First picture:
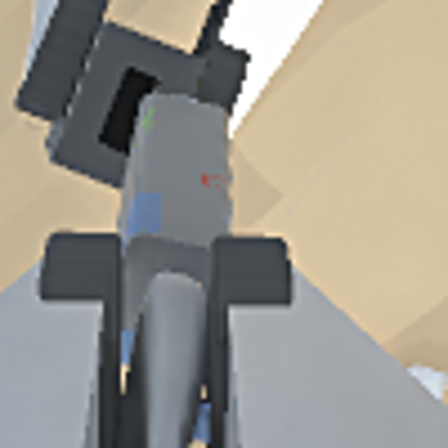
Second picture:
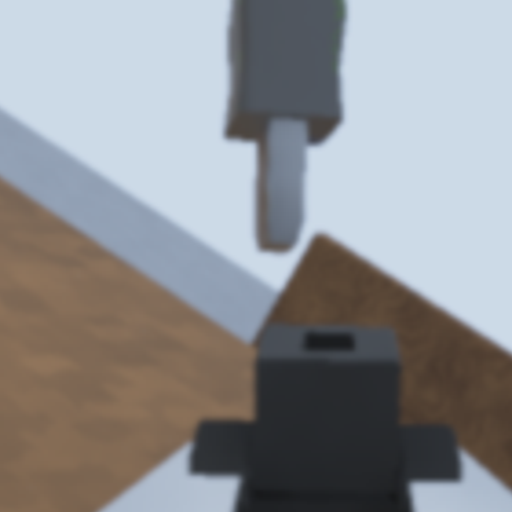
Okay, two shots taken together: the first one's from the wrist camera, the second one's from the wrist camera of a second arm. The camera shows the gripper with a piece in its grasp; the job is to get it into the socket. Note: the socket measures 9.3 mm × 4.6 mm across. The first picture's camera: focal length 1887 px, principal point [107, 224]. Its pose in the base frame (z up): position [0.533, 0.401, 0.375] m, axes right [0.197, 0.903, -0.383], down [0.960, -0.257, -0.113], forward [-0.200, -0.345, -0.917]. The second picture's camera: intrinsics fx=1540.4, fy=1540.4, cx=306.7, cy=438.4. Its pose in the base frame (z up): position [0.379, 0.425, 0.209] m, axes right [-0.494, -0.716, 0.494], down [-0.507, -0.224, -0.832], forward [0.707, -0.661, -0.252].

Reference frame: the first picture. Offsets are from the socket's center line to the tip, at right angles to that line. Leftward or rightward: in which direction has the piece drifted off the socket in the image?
Rightward
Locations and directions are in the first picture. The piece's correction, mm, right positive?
-4.5 mm
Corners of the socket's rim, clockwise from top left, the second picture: [304, 331], [353, 332], [354, 352], [301, 350]
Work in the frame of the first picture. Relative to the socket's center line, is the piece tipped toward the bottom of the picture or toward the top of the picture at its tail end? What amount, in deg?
Down, 14°
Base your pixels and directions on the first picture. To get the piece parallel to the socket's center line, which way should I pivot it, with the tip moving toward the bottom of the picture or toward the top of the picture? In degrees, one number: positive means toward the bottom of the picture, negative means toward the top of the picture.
14
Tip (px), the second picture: [277, 248]
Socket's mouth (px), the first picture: [130, 112]
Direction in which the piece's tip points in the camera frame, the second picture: [-0.03, 1.00, -0.01]
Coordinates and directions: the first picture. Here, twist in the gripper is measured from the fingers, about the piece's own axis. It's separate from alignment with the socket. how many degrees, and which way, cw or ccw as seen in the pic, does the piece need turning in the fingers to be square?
11° ccw
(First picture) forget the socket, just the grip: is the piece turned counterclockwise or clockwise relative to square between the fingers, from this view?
clockwise
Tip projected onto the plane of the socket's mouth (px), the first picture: [170, 124]
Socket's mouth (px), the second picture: [328, 341]
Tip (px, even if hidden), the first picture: [177, 127]
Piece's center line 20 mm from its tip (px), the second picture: [285, 21]
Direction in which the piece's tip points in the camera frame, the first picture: [0.05, -0.34, 0.94]
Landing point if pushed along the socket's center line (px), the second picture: [275, 340]
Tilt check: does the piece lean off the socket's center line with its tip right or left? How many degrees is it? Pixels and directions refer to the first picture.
Right, 6°
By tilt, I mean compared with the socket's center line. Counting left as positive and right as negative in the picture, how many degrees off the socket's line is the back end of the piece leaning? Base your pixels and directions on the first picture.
6°
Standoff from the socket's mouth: 0.82 cm
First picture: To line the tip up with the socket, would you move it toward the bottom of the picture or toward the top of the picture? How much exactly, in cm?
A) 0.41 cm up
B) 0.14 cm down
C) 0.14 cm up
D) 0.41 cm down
C
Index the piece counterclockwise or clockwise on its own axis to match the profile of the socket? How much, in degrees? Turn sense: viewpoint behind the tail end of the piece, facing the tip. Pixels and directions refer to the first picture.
Clockwise, 10°
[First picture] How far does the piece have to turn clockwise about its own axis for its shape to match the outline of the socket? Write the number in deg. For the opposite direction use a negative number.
10
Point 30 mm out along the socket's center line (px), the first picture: [150, 125]
